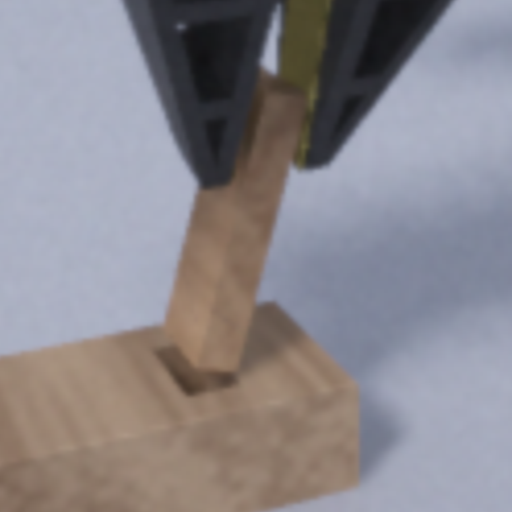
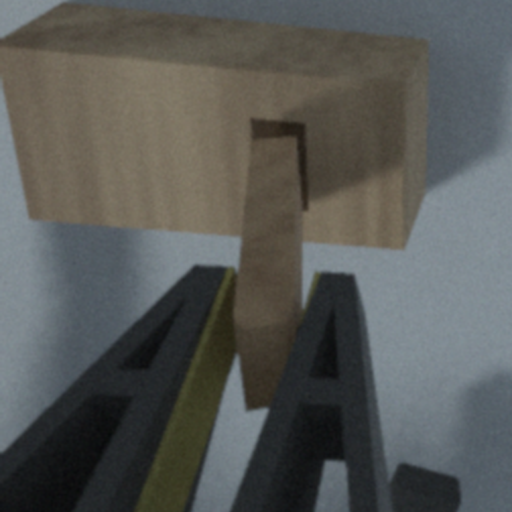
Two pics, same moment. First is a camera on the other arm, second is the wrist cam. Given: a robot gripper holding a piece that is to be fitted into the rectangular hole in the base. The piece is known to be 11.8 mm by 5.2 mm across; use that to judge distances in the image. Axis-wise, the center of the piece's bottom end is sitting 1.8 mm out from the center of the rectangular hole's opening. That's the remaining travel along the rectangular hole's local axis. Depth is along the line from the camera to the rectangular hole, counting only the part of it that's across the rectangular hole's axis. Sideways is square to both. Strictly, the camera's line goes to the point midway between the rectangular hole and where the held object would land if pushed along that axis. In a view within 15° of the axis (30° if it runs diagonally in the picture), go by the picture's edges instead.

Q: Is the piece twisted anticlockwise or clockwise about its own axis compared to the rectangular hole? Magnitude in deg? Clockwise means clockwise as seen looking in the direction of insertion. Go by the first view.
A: 1.6° anticlockwise

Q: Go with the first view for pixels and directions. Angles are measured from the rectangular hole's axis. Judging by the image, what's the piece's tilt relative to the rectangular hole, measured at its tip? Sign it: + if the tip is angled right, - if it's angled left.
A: -17.0°

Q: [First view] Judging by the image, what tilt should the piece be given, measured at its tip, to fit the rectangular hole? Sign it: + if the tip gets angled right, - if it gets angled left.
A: 17.0°

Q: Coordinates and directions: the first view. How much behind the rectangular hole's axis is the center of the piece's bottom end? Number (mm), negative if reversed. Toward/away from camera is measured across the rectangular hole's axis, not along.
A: 0

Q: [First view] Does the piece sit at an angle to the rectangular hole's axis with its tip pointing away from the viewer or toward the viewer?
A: Toward

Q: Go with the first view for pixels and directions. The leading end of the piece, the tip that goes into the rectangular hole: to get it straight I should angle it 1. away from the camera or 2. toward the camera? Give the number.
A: 1
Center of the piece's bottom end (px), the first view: (197, 354)
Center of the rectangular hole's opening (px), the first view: (195, 366)
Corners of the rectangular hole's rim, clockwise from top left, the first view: (151, 349), (203, 338), (241, 384), (186, 397)
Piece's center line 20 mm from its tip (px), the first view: (236, 198)
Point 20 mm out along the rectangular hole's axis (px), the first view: (184, 213)
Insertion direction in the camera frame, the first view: [0.06, 0.93, 0.38]
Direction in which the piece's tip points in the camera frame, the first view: [-0.23, 0.93, 0.27]
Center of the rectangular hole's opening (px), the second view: (280, 165)
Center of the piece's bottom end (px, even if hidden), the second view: (277, 175)
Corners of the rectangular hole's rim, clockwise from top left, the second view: (249, 117), (305, 123), (308, 211), (256, 206)
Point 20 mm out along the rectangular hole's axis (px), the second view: (216, 258)
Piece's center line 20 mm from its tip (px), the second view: (273, 271)
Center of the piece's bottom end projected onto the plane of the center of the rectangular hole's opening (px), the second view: (282, 168)
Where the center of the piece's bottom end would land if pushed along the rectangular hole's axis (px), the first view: (198, 367)
